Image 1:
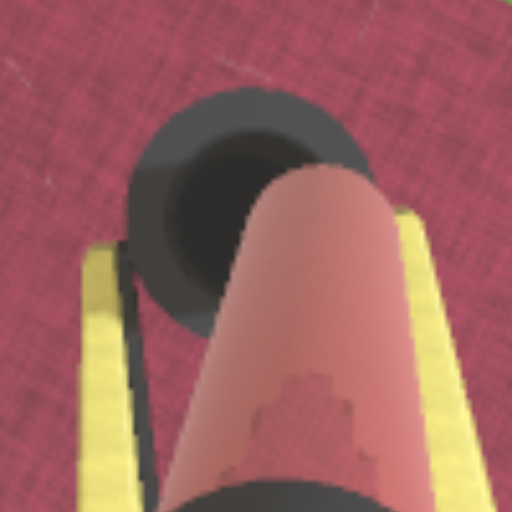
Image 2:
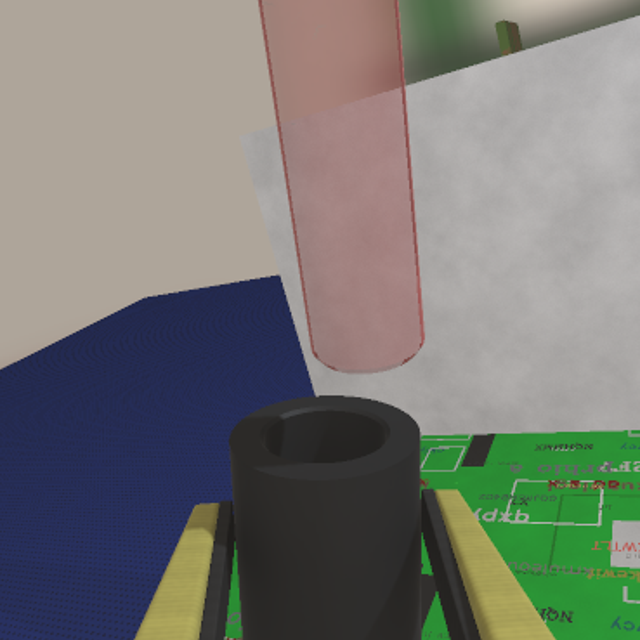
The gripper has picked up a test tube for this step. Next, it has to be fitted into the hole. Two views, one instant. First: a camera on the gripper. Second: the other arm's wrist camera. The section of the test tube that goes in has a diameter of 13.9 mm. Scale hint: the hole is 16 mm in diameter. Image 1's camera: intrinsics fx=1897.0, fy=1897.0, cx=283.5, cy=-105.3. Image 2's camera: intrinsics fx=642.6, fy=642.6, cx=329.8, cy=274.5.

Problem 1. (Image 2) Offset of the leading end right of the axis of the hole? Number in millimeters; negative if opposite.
+5.8
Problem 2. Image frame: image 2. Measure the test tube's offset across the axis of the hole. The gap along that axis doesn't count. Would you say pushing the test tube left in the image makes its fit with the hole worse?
No
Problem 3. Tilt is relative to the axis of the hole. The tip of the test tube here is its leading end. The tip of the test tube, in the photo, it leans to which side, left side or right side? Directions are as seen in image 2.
right
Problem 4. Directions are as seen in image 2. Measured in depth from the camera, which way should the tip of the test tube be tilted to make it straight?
Toward the camera
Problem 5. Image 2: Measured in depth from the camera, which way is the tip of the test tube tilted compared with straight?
Away from the camera
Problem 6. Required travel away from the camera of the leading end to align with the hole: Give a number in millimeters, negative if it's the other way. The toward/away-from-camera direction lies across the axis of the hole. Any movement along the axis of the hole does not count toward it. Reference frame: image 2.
+2.6
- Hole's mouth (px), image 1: (252, 216)
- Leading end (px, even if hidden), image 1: (322, 240)
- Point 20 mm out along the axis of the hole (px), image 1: (259, 214)
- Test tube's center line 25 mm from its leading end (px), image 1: (317, 301)
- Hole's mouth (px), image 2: (324, 431)
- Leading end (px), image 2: (368, 347)
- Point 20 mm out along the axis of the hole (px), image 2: (319, 281)
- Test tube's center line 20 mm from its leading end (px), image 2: (349, 189)
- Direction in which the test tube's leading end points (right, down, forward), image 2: [0.12, 0.92, 0.36]
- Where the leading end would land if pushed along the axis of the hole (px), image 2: (370, 439)
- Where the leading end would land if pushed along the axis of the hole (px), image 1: (314, 239)
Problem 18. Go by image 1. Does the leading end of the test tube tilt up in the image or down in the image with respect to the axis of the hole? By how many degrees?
10° up
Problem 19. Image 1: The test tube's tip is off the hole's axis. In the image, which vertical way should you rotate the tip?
Down
